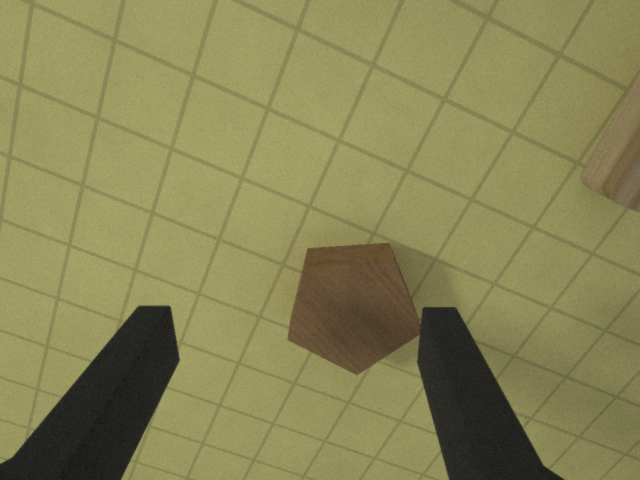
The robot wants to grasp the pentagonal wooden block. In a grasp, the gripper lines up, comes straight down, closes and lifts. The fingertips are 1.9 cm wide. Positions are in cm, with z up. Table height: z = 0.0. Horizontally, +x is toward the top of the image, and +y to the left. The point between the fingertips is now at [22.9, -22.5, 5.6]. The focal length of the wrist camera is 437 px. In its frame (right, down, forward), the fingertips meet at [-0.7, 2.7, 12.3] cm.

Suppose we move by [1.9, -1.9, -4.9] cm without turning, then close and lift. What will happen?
The fingers miss it, and close on air.

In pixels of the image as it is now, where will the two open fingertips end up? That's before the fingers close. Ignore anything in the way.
[264, 213] and [452, 213]

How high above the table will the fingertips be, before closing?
0.8 cm
